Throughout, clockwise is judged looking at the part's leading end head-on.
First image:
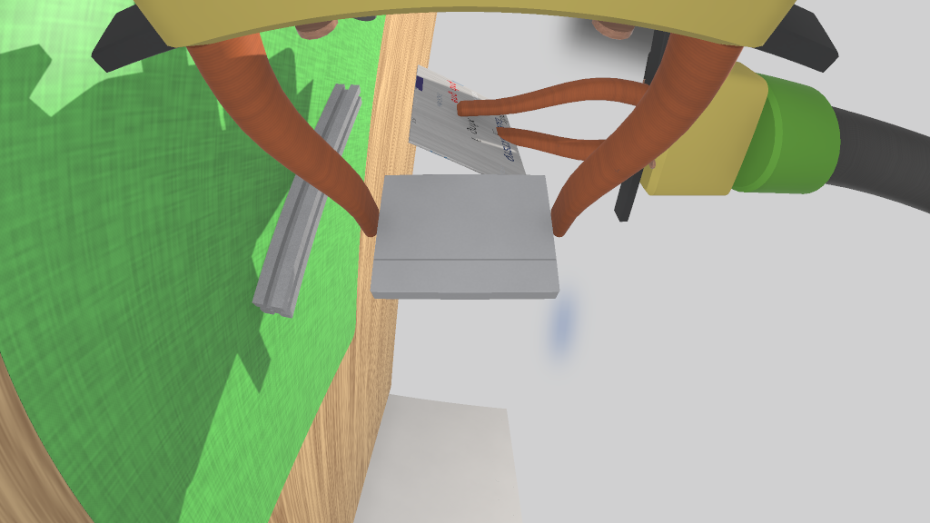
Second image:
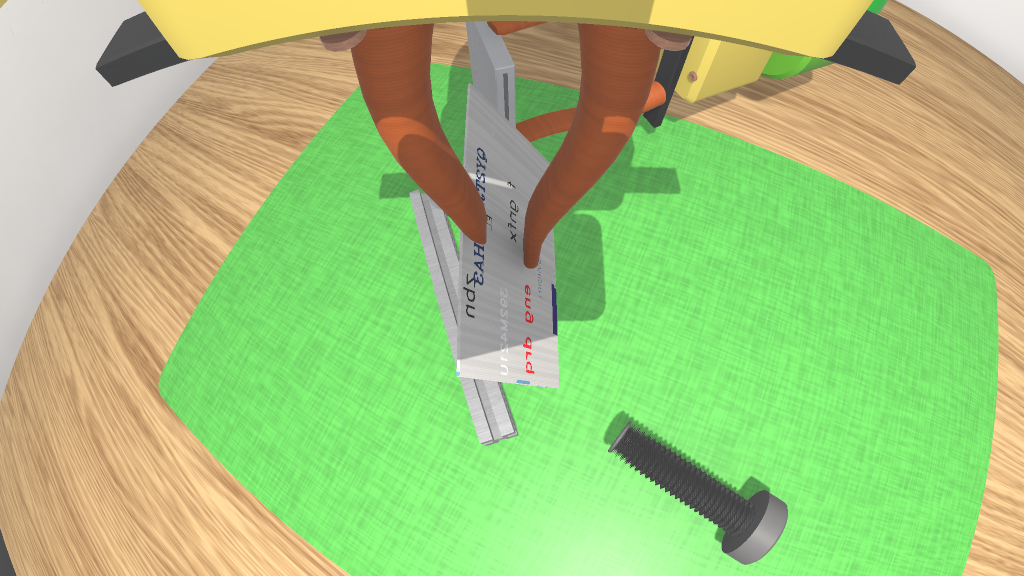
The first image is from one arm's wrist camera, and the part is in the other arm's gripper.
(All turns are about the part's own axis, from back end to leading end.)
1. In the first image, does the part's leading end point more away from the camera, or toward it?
toward
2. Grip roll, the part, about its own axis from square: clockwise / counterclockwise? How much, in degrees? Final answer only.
31° clockwise
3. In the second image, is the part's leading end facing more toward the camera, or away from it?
away
